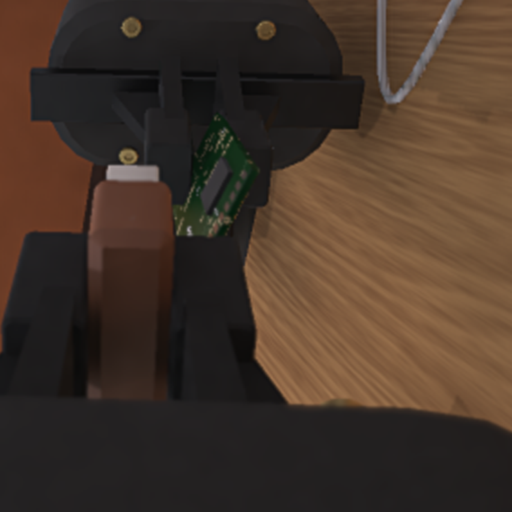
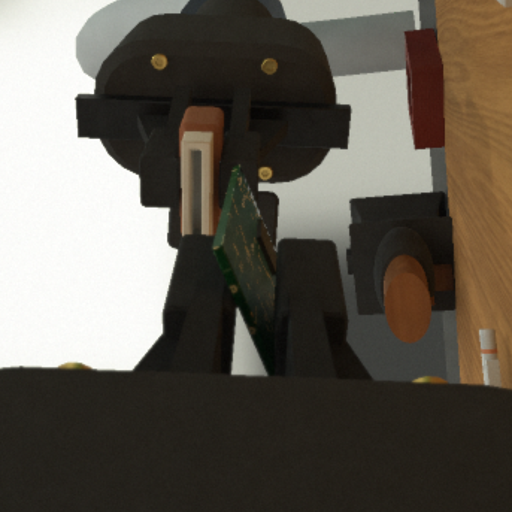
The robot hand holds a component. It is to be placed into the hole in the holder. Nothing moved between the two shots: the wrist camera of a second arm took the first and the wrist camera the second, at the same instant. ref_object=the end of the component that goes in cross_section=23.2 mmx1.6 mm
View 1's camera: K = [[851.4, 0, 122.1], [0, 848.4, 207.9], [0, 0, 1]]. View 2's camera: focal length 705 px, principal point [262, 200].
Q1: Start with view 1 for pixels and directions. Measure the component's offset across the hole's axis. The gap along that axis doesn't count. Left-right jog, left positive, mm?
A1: 14.5 mm

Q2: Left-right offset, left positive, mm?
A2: -14.5 mm

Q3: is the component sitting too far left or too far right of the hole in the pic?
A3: too far right

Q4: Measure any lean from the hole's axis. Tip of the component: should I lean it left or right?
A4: Left.

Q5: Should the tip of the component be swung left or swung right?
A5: It should be swung left.

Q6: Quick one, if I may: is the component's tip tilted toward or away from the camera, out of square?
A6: Toward

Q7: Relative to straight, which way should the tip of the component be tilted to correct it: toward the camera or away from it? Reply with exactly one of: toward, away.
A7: away

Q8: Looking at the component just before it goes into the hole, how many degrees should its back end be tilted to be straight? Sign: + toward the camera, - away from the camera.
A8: +12°

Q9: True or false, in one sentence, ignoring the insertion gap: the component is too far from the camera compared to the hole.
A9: True, it is too far from the camera.

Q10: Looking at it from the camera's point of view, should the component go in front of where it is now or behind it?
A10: front

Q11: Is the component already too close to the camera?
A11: No
